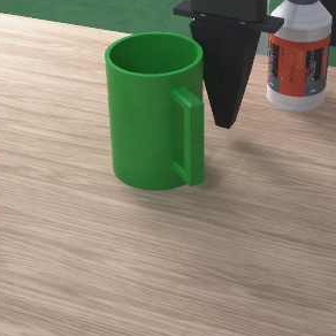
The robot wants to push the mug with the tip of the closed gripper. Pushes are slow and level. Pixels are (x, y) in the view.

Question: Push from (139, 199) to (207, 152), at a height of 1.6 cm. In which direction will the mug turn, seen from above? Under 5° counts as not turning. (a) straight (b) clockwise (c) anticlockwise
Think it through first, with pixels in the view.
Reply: In the view, it goes mostly right.
The center of mass is at (159, 120). Projected to the push's height, it's at (160, 151).
The push's line passes below the center of mass.
Pushing right, below the center of mass, turns it counterclockwise.
Answer: c
